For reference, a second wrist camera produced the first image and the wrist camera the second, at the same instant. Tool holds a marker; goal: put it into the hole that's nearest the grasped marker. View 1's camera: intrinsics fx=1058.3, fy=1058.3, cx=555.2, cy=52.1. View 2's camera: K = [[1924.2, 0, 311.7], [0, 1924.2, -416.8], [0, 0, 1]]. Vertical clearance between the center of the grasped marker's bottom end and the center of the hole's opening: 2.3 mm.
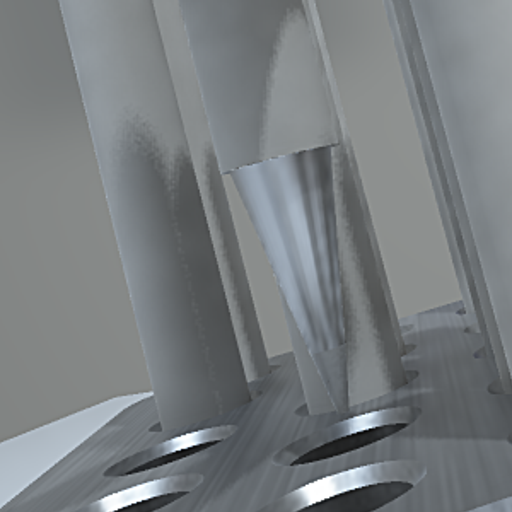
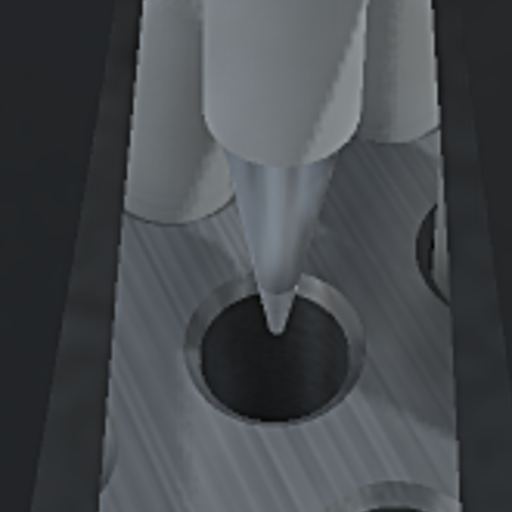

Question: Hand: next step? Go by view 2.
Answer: It's lined up and straight, so guide it straight in.
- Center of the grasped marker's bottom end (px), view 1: (343, 412)
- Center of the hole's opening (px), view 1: (348, 434)
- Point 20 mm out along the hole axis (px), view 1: (298, 241)
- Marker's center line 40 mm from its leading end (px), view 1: (249, 32)
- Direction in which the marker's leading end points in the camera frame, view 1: [0.26, 0.96, -0.08]
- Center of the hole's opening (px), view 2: (274, 345)
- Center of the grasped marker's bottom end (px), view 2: (276, 327)
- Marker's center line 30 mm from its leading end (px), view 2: (283, 71)
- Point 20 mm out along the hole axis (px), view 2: (276, 182)
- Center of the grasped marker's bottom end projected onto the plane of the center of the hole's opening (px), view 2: (276, 344)
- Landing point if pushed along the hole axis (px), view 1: (349, 434)
